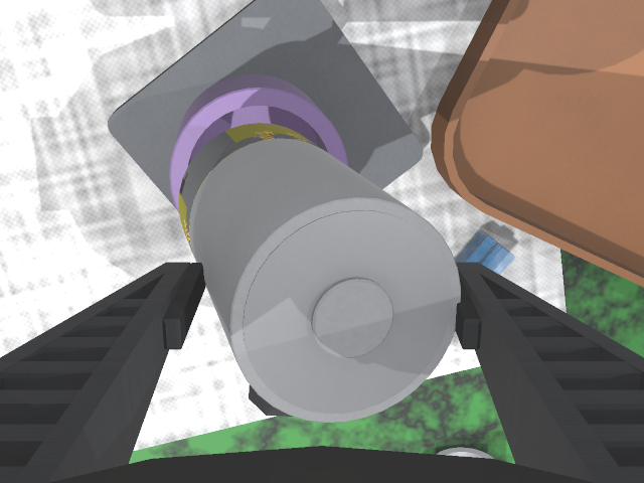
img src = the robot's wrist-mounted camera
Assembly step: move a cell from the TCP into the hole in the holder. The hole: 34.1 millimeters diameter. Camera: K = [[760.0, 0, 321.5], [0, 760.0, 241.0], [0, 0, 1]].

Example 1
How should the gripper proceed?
Tilt the cell's rear end 9° left, pivoting on its leading end. Shift the cell 2 mm right. Then guide it straight in.
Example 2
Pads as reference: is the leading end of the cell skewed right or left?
left
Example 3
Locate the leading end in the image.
(258, 201)
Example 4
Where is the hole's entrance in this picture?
(260, 178)
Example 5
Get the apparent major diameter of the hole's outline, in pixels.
145
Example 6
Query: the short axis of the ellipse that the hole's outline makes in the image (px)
140
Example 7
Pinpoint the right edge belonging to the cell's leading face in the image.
(333, 195)
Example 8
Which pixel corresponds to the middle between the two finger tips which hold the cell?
(321, 274)
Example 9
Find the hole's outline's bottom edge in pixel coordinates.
(262, 246)
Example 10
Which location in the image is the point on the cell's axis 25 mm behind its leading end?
(287, 237)
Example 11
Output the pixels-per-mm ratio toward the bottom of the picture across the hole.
4.2
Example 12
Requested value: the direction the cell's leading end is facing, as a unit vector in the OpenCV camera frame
[-0.28, -0.30, 0.91]
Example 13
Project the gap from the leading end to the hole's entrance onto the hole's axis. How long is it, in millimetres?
Unclear from nearly end-on: probably 10 to 29 mm. A look from the side would settle it.
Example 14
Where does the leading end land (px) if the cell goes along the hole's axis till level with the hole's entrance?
(253, 178)
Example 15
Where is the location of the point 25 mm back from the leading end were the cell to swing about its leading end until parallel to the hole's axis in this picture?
(265, 238)
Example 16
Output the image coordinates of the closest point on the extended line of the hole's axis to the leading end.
(266, 201)
